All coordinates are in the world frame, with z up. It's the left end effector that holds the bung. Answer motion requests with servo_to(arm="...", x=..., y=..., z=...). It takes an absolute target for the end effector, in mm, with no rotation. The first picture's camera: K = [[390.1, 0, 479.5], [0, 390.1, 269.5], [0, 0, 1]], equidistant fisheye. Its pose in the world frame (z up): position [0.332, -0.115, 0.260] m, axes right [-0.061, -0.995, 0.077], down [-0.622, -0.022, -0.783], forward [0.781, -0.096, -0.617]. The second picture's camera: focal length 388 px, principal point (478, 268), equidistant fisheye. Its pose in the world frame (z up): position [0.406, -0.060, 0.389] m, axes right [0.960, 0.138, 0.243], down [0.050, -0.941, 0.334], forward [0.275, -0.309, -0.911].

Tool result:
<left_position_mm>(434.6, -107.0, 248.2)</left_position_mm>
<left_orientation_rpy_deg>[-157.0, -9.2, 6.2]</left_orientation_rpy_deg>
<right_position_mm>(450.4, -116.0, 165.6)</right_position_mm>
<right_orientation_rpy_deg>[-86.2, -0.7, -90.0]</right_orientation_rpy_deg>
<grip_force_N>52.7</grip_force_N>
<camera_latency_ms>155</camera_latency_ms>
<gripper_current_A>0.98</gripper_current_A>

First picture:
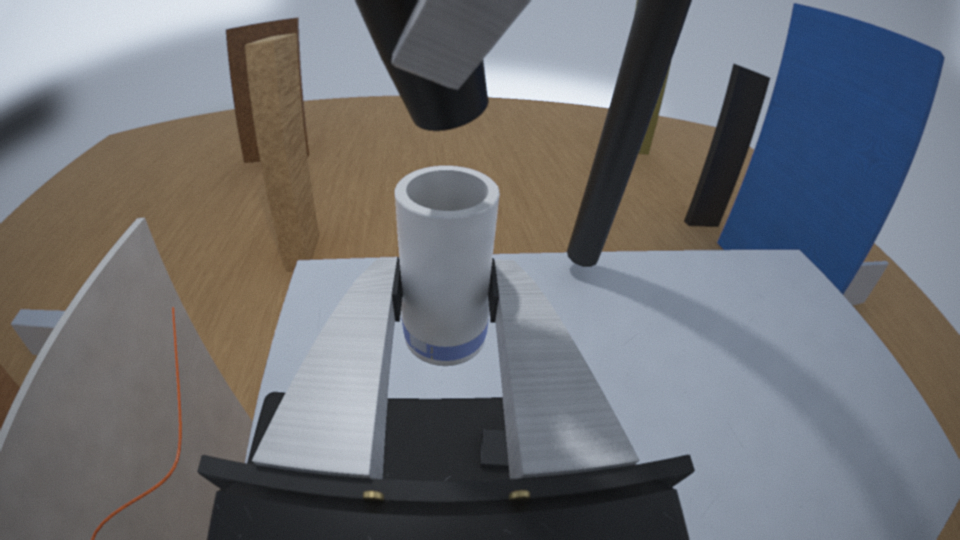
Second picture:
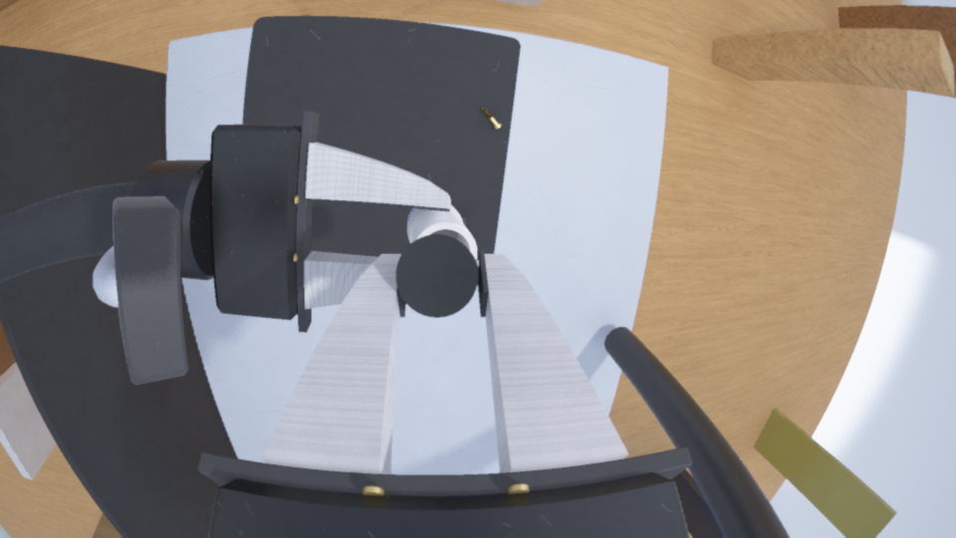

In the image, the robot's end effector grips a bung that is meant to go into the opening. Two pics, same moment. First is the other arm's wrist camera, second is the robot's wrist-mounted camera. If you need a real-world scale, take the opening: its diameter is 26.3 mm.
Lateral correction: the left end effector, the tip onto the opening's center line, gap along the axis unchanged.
servo_to(arm="left", x=434.6, y=-107.0, z=248.2)
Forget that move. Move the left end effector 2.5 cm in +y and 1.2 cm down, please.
servo_to(arm="left", x=434.6, y=-82.0, z=236.2)
